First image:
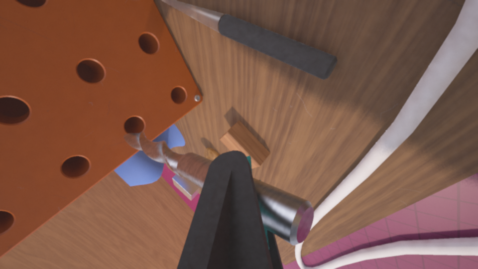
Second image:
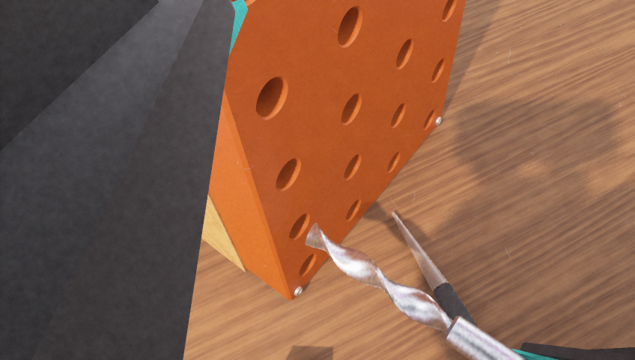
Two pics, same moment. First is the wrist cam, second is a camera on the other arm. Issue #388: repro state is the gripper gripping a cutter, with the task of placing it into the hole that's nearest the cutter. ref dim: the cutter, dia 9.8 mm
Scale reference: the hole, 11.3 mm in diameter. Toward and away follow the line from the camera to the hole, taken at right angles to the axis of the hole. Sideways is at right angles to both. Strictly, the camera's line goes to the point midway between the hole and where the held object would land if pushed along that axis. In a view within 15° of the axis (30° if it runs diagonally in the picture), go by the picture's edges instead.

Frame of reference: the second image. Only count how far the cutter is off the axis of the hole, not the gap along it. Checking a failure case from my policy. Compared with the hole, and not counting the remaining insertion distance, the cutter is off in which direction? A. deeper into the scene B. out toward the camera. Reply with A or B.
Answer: B

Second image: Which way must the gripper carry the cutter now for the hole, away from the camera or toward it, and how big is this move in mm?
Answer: Away from the camera, 6.2 mm.

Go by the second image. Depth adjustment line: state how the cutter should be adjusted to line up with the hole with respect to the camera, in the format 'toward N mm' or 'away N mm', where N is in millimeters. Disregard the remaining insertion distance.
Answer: away 6.2 mm
